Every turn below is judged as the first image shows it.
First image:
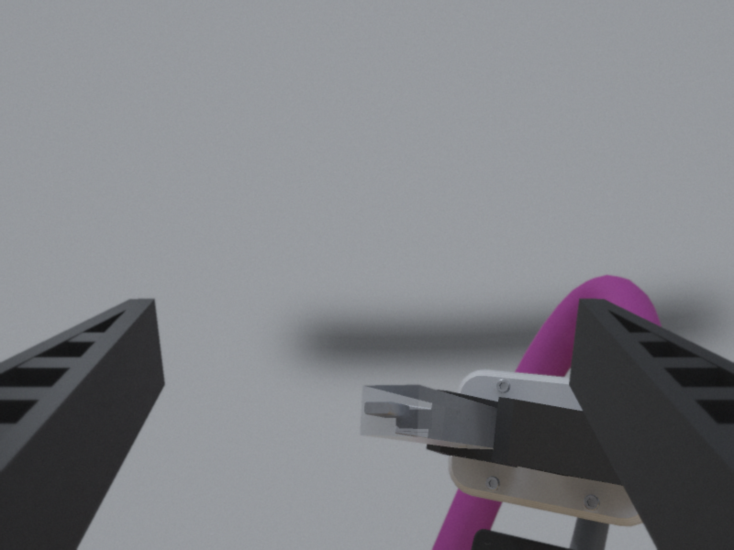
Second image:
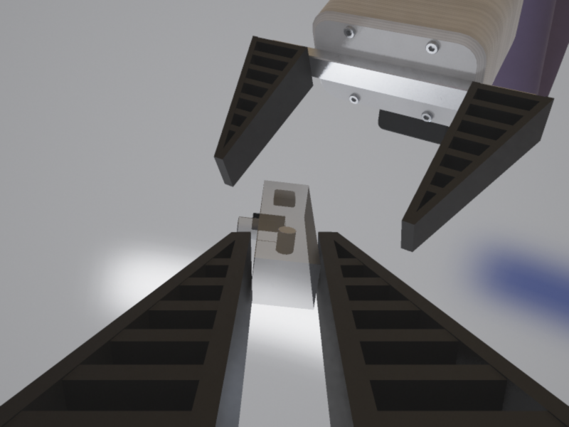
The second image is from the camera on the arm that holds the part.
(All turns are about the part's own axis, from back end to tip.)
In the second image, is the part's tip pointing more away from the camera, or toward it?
away

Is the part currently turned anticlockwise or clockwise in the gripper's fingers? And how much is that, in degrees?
anticlockwise, 7°
